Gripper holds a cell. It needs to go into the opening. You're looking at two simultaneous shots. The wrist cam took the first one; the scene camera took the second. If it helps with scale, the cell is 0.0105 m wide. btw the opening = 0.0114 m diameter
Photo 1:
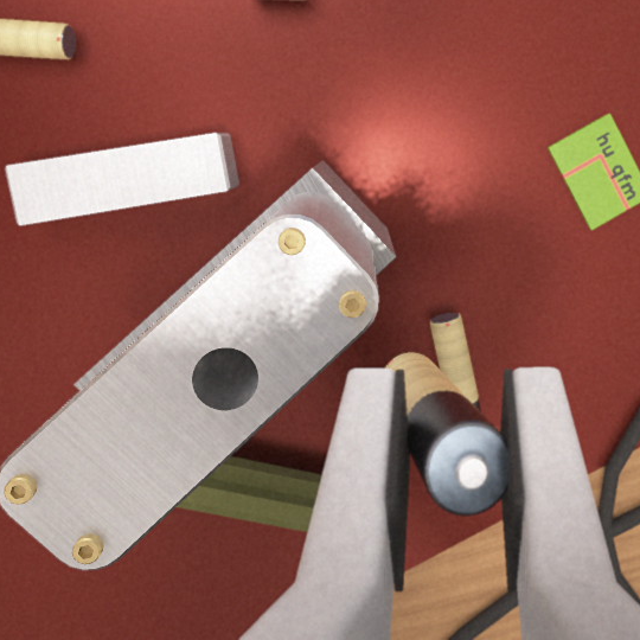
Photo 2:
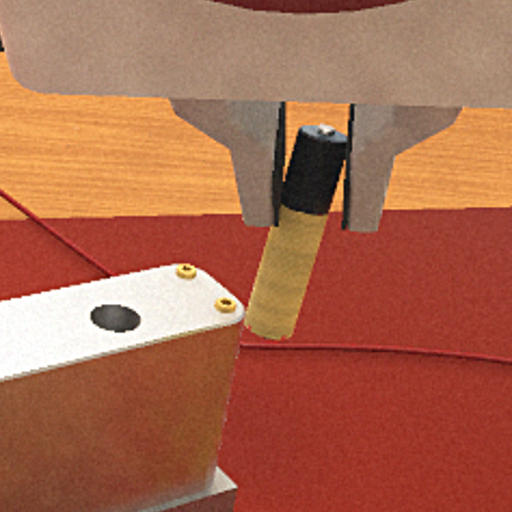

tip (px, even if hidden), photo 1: (409, 382)
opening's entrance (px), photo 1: (225, 379)
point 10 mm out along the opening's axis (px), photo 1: (213, 401)
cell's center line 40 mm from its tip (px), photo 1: (462, 457)
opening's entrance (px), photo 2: (115, 318)
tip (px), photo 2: (267, 329)
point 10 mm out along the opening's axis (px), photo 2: (120, 278)
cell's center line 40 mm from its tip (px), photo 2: (319, 152)
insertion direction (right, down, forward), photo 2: [-0.08, 0.85, 0.52]
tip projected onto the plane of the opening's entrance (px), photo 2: (263, 347)
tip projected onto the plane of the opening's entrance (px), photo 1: (407, 372)
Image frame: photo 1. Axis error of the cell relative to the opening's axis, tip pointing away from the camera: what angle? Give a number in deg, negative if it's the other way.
9
